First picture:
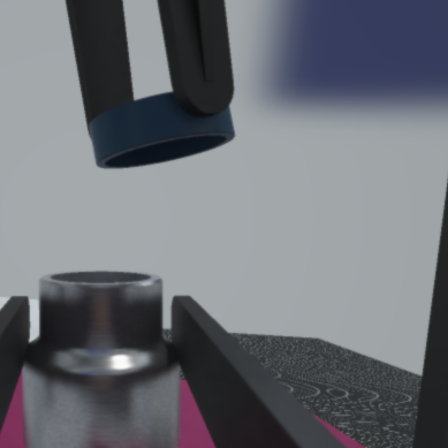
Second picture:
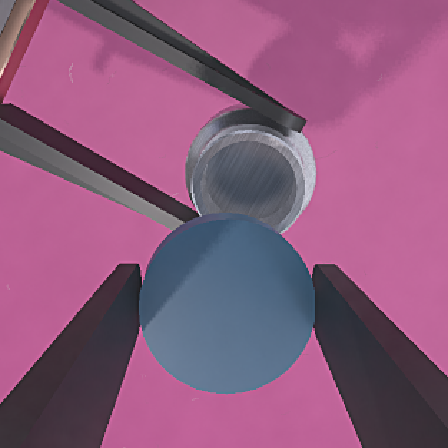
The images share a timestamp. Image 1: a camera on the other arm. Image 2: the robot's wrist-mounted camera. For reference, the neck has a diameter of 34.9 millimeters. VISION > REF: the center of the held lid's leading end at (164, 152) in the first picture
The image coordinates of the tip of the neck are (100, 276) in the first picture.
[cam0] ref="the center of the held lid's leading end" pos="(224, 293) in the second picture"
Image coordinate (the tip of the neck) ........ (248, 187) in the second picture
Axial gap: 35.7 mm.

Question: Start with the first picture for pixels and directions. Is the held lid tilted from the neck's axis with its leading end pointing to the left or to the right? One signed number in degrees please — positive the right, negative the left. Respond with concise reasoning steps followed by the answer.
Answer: Leading end at (164, 152)
10 mm back along its center line: (158, 119)
If it were straight, that would be at (164, 118)
The difference has a component of 6.2 px to the left
At about 3.44 px/mm, that's 6.2 / 3.44 = 1.8 mm
Its rear end leans asin(1.8 / 10) = 10° that way, so its leading end points to the right
So: +10
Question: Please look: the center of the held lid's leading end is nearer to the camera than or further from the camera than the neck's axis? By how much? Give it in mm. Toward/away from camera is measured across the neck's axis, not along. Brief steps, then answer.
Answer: The first picture: leading end at (164, 152), neck at (100, 276)
The second picture: leading end at (224, 293), neck at (248, 187)
Let g be the gap along the axis, d the offset away from the first picture's camera, and s the offset to the right in the first picture
s ≈ 18.5 mm
In the first picture it looks 36.0 mm out along the axis: 0.99 g + 0.11 d - 0.01 s = 36.0
In the second picture it looks -3.5 mm across the axis (right is positive): 0.88 d - 0.48 s = -3.5
Solving: g = 35.9 mm, d = 6.1 mm
So: Further, 6.1 mm
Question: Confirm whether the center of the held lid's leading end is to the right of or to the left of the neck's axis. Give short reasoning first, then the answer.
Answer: Leading end at (164, 152), neck at (100, 276)
Gap along the axis ≈ 35.7 mm
Pushed straight on, it lands at (165, 274)
Its miss has a component of 64.7 px to the right
Scale that way ≈ 3.49 px/mm
Offset = 64.7 / 3.49 = 18.5 mm
So: Right
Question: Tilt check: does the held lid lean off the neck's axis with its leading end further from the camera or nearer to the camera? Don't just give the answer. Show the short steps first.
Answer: Leading end at (164, 152)
10 mm back along its center line: (158, 119)
If it were straight, that would be at (164, 118)
The difference has a component of 0.2 px further from the camera
At about 0.73 px/mm, that's 0.2 / 0.73 = 0.3 mm
Its rear end leans asin(0.3 / 10) = 2° that way, so its leading end points nearer to the camera
So: Nearer
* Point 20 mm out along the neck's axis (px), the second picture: (247, 204)
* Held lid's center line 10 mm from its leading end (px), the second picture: (227, 305)
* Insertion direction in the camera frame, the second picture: [0.08, -0.18, 0.98]
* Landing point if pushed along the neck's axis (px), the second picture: (231, 247)
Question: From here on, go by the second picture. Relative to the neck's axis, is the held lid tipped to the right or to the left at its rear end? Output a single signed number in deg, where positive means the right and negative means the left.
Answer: +6
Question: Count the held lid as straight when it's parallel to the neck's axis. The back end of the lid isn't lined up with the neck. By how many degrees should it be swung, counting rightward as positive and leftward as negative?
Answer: -6°
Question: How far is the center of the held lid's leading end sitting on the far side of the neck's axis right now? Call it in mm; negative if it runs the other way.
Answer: +19.3
